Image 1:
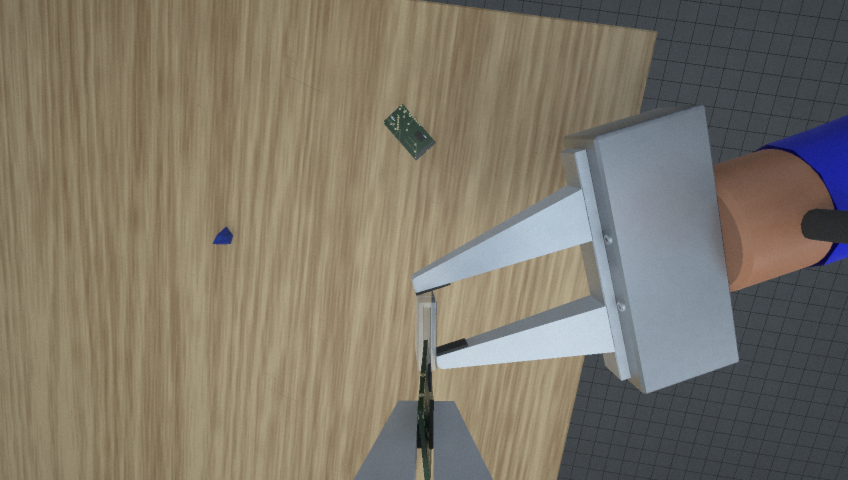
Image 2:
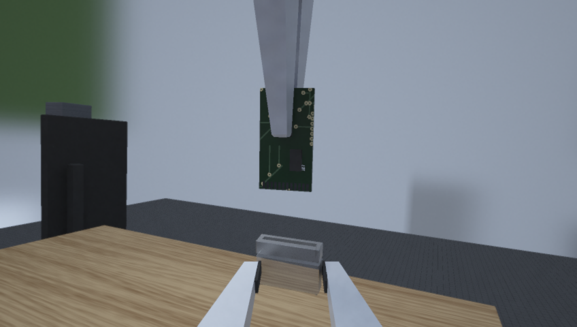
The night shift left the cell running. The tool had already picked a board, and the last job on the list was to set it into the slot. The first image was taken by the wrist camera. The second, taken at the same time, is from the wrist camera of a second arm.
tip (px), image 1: (428, 370)
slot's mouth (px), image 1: (427, 337)
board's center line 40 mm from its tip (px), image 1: (425, 430)
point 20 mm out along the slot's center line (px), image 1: (431, 356)
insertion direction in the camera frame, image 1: [-0.10, -0.21, 0.97]
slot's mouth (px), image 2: (289, 241)
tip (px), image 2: (285, 190)
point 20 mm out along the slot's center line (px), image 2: (289, 204)
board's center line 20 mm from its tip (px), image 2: (286, 149)
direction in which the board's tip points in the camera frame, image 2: [-0.02, 0.99, 0.12]
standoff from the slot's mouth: 26.3 mm
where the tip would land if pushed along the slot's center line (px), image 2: (285, 239)
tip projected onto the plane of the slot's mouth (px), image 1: (423, 343)
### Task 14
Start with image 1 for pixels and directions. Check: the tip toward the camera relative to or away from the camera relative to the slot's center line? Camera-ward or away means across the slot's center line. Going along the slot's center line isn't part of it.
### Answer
away
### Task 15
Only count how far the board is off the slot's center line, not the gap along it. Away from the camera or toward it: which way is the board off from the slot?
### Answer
away
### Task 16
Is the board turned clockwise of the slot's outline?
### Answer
No.
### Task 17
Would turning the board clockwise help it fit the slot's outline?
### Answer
Yes.
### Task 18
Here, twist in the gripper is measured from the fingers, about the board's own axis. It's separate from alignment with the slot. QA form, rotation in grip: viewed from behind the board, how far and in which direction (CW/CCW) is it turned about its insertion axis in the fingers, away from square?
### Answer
5° CCW
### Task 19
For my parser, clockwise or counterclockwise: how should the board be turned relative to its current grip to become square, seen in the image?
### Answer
clockwise
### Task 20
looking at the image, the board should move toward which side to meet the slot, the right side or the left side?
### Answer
the right side
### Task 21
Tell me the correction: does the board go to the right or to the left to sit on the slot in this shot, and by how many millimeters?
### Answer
To the right, 2.3 millimeters
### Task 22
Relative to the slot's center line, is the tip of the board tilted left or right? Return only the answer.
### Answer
right
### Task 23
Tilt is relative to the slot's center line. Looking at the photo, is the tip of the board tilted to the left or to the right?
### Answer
To the right.
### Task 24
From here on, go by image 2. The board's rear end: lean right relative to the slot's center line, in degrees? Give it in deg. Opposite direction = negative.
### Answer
1
